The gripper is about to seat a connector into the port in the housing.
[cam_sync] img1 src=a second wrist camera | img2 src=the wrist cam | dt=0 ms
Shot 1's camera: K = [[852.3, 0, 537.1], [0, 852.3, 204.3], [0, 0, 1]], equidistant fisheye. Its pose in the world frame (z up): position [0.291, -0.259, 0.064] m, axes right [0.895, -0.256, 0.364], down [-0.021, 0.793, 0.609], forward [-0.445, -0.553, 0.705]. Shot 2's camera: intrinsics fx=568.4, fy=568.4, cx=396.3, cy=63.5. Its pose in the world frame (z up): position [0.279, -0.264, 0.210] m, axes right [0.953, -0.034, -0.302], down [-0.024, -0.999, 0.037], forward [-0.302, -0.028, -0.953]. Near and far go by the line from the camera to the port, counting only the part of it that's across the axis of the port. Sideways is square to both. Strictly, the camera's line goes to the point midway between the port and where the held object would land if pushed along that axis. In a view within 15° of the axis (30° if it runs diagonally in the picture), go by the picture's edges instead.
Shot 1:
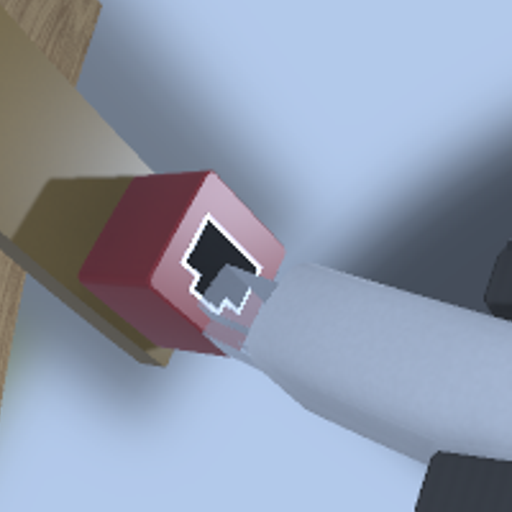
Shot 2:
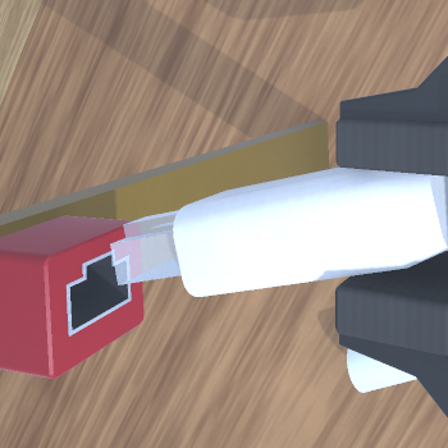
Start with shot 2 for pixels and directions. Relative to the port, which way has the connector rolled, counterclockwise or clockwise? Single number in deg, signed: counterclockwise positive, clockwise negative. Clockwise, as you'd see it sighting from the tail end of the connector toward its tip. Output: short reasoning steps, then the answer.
Across its tip, its midline runs from (134, 227) to (144, 279)
Matched to the port, that would run from (134, 227) to (145, 278)
So it's rolled about 2° clockwise
Answer: -2
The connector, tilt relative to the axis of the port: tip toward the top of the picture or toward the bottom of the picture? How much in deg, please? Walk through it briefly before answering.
Tip at (139, 253)
50 mm back along its center line: (415, 204)
If it were straight, that would be at (425, 279)
The difference has a component of 70.8 px toward the top of the picture
At about 7.3 px/mm, that's 70.8 / 7.3 = 9.7 mm
Its tail end leans asin(9.7 / 50) = 11° that way, so its tip points toward the bottom of the picture
Answer: down, 11°
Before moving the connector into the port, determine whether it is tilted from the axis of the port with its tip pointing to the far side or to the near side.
far side
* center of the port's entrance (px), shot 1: (223, 265)
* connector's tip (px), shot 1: (236, 309)
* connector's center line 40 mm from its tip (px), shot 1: (471, 400)
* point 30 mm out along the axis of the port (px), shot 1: (392, 271)
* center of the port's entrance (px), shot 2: (100, 293)
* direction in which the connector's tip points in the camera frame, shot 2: [-0.92, 0.24, 0.30]
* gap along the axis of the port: 7.9 mm
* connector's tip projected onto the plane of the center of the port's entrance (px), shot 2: (102, 249)
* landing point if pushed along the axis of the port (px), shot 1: (197, 306)
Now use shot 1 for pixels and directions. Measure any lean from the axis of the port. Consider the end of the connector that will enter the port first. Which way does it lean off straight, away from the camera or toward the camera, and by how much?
Away from the camera, 6°
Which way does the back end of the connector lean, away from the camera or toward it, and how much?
Toward the camera, 6 degrees.
